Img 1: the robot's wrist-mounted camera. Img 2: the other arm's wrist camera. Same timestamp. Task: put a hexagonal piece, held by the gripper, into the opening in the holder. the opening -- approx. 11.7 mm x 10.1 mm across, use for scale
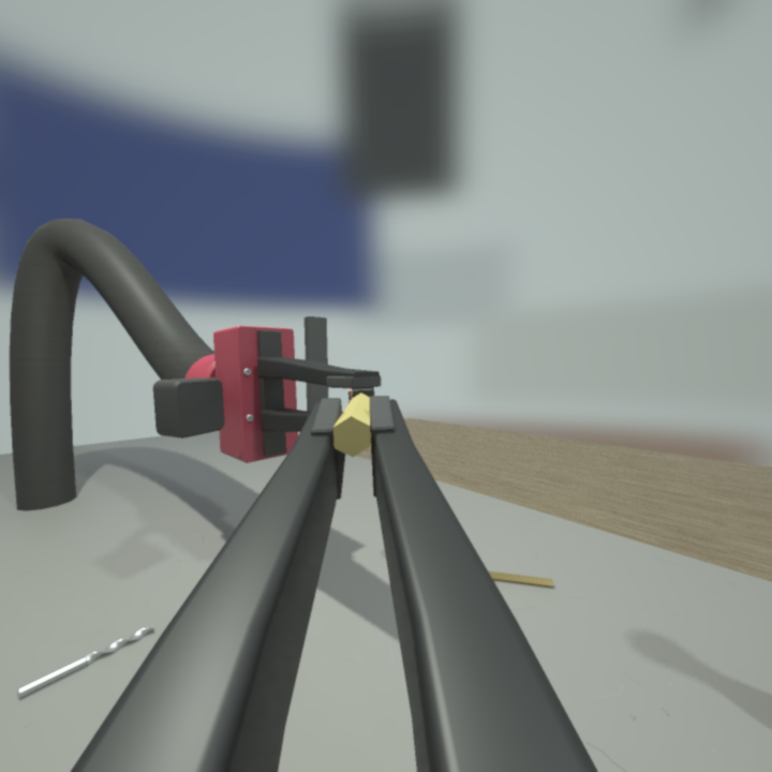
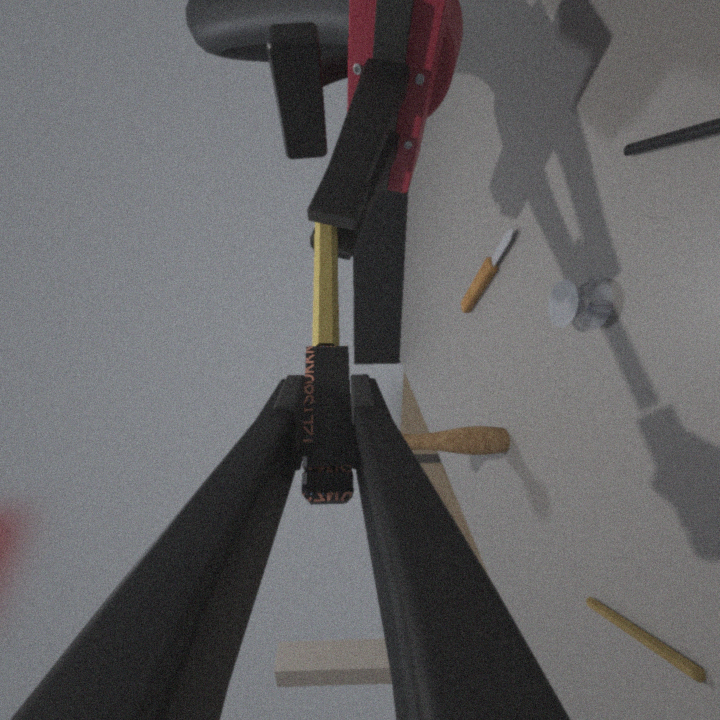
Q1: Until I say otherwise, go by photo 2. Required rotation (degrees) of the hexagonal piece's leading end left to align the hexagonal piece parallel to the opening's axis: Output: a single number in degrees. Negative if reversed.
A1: 0

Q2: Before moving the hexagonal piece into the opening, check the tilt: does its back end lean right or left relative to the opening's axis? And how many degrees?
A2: 0 degrees
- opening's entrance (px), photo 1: (361, 404)
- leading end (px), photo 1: (361, 403)
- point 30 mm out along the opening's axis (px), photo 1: (359, 411)
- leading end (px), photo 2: (325, 349)
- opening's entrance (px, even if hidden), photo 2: (327, 354)
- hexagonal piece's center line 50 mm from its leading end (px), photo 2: (325, 249)
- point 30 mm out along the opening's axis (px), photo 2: (327, 290)
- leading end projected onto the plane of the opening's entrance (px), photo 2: (325, 354)
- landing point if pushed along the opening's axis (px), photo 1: (361, 403)
